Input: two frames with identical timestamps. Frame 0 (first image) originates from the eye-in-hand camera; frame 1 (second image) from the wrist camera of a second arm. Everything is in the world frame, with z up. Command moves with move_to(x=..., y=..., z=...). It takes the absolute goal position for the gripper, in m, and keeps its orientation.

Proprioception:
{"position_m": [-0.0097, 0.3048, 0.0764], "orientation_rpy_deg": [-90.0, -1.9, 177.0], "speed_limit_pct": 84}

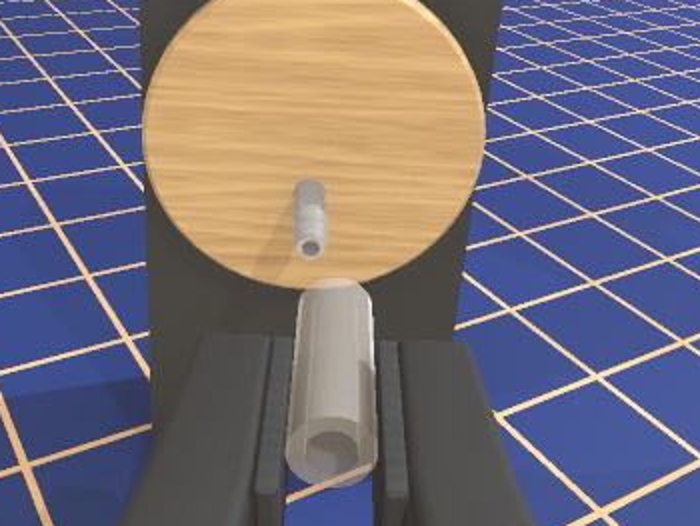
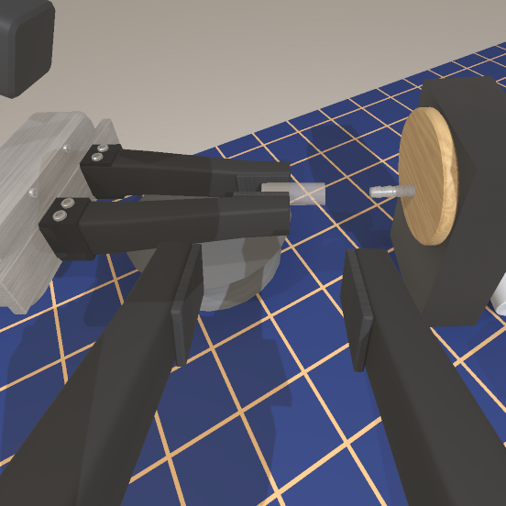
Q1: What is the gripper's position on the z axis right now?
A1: 0.0764
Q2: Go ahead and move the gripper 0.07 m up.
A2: move_to(x=-0.0097, y=0.3048, z=0.1464)
